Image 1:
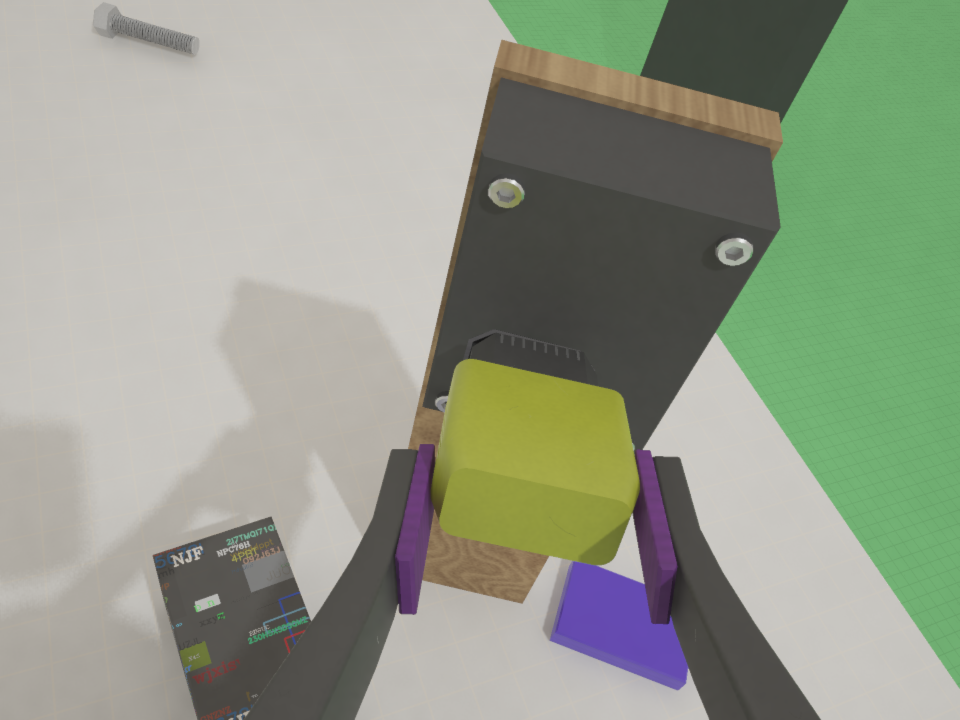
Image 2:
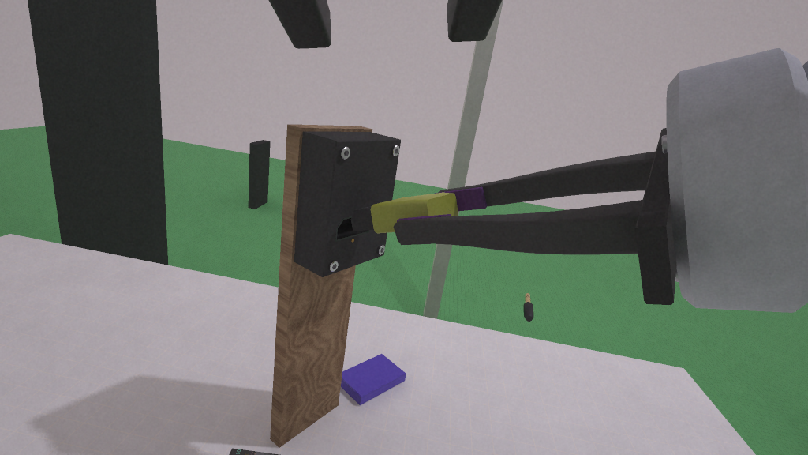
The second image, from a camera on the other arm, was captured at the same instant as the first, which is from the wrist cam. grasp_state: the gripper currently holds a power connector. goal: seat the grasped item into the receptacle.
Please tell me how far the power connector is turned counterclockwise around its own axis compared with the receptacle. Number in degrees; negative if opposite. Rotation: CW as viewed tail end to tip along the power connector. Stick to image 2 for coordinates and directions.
1

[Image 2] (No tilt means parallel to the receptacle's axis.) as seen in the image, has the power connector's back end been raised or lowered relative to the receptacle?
it's been raised.

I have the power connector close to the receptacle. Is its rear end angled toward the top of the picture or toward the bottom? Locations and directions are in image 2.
Top

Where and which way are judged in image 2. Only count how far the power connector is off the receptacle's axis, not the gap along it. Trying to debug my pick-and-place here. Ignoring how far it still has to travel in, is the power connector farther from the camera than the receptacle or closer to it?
Closer

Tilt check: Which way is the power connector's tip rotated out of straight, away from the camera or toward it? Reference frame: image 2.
The tip is rotated 8° away from the camera.

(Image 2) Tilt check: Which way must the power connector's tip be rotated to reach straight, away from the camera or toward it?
The tip must be rotated 8° toward the camera.

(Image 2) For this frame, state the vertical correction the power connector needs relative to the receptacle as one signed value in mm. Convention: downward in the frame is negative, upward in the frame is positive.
-7 mm
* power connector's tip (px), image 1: (533, 364)
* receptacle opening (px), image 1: (530, 359)
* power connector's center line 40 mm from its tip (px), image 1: (534, 494)
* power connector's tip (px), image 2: (366, 217)
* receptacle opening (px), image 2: (354, 226)
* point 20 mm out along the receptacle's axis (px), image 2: (383, 238)
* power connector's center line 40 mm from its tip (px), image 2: (433, 210)
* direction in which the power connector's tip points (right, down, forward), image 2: [-0.80, 0.05, 0.60]
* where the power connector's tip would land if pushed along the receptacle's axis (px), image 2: (355, 212)
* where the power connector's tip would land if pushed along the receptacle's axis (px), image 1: (538, 334)

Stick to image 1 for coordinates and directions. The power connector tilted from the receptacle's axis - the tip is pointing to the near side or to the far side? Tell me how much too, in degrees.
far side, 21 degrees

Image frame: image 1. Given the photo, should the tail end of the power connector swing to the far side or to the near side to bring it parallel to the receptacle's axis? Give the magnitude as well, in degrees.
far side, 21 degrees

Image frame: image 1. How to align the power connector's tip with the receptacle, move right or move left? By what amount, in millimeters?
left, 1 mm

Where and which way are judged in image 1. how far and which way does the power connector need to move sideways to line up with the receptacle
1 mm left
